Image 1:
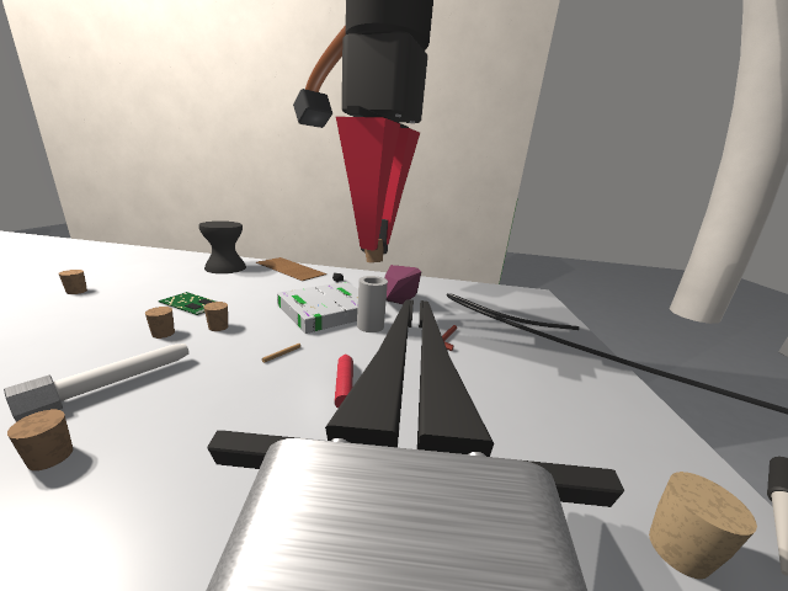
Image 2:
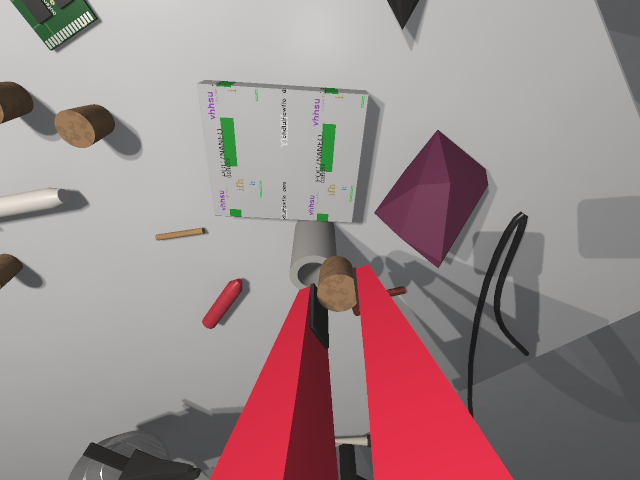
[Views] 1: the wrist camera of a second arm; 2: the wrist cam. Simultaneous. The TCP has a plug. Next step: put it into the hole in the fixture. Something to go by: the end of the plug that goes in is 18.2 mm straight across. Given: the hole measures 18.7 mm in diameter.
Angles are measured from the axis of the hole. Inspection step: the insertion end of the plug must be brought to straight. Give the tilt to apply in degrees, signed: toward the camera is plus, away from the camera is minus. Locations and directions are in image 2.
12°
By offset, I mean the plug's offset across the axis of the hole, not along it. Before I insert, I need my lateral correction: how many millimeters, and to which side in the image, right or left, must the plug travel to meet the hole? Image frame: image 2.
12.3 mm, left
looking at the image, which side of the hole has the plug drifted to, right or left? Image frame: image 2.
right
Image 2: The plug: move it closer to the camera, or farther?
Farther
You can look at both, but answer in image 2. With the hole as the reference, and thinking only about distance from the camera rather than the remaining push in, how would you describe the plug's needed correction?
Further from the camera
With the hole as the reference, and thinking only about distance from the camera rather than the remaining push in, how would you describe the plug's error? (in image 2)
Closer to the camera than the target
